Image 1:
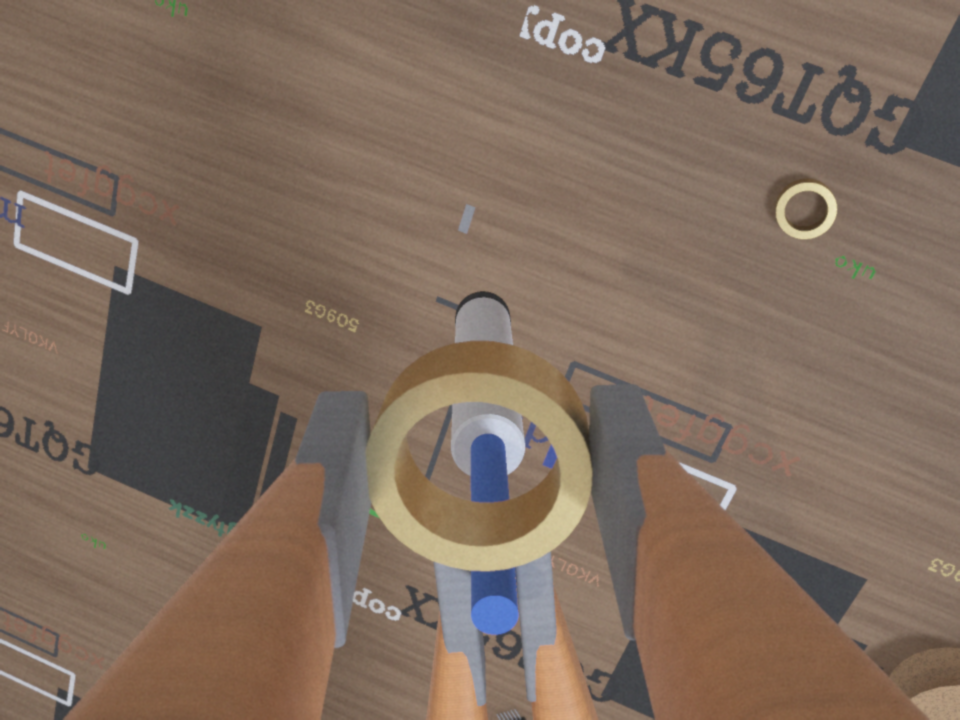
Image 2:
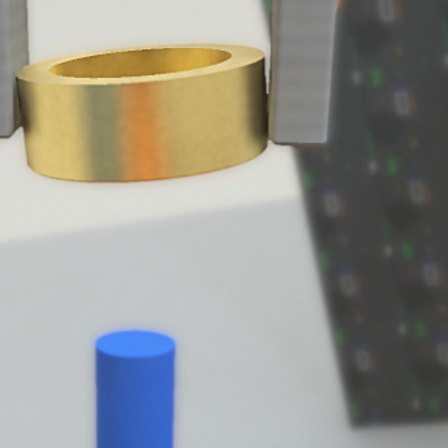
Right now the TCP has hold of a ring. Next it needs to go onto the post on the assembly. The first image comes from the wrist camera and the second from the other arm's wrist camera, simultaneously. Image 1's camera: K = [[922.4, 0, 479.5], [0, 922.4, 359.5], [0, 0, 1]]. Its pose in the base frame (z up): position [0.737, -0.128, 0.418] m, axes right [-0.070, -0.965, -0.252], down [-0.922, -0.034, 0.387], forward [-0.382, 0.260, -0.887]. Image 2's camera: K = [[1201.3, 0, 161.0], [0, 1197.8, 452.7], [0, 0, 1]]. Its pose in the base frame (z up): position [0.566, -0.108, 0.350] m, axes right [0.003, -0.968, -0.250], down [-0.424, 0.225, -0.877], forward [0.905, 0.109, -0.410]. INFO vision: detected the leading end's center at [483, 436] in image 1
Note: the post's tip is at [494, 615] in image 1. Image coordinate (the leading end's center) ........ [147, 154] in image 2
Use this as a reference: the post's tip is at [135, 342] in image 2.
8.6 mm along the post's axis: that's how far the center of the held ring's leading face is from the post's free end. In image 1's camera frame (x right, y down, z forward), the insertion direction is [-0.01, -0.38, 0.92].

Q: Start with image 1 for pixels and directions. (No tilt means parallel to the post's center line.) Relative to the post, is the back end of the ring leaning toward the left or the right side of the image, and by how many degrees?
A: Toward the left side, 5.1 degrees

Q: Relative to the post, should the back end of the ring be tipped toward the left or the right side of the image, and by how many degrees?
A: Toward the right side, 5.1 degrees

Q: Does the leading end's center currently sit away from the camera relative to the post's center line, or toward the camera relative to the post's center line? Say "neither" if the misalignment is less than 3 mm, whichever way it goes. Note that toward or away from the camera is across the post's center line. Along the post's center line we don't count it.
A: toward

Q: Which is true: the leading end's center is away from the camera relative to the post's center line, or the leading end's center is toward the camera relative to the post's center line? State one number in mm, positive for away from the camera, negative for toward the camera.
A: -32.0

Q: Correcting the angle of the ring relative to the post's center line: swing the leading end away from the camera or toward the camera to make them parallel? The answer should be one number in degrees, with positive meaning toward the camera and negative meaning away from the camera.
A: -1.1
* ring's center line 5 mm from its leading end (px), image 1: [479, 458]
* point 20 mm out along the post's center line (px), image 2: [136, 82]
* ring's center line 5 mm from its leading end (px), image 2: [143, 103]
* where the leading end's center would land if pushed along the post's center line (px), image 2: [147, 237]
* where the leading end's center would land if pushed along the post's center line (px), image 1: [482, 405]

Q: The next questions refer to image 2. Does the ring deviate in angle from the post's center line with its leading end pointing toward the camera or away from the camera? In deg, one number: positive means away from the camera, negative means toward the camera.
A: 0.9

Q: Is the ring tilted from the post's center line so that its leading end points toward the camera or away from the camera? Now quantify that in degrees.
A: 0.9° away
